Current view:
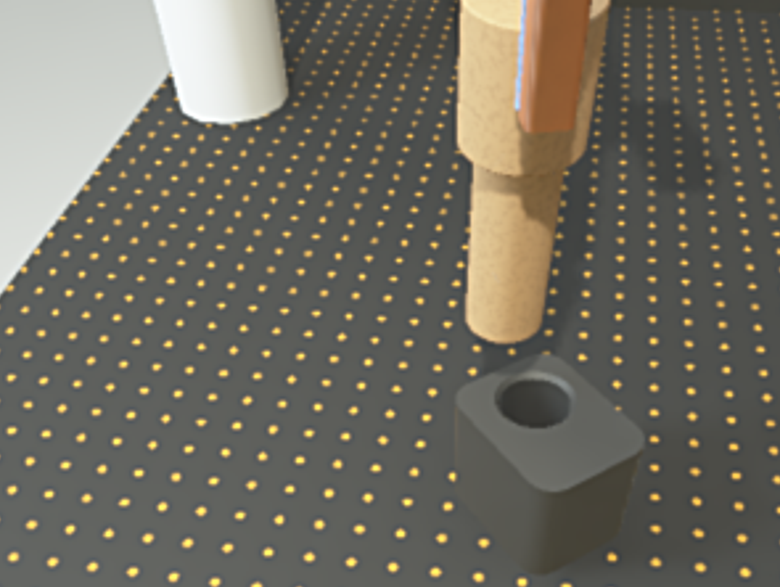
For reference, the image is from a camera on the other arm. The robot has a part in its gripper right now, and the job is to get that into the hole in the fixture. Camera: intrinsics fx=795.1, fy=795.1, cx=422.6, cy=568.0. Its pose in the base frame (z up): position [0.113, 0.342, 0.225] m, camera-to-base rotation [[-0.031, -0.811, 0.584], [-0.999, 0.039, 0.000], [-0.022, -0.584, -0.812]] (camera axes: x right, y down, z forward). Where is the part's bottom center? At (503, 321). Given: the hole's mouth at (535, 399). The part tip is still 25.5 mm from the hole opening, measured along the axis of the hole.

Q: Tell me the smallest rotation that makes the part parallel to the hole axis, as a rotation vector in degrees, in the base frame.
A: [-1, 4, 0]
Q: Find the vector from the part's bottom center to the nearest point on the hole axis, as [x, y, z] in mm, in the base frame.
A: [-8.5, -11.6, 0.0]
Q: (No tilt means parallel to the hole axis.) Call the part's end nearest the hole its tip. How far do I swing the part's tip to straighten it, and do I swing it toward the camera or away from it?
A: 3.4°, toward the camera
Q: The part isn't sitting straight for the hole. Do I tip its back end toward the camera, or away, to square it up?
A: Away
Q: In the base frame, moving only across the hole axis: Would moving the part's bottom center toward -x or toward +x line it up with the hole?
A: -x
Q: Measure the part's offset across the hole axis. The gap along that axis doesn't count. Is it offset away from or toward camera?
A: Away
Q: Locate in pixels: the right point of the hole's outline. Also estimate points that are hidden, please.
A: (572, 402)
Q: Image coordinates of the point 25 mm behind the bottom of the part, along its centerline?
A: (510, 253)
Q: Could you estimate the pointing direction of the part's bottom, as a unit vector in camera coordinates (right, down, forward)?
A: [0.01, 0.53, 0.85]
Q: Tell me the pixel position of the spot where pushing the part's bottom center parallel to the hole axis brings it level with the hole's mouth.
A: (499, 383)
